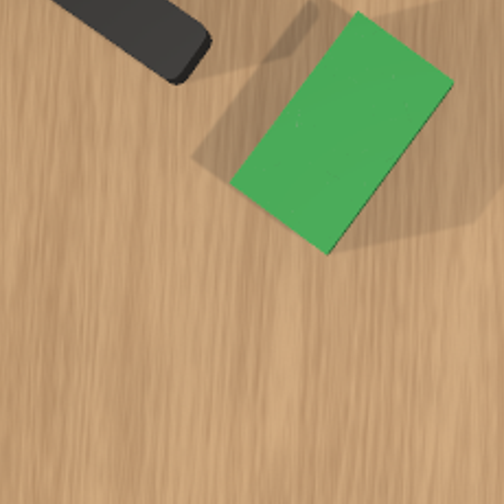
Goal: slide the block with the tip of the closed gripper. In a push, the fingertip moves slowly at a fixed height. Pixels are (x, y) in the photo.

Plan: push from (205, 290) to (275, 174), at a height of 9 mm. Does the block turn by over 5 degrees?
Yes
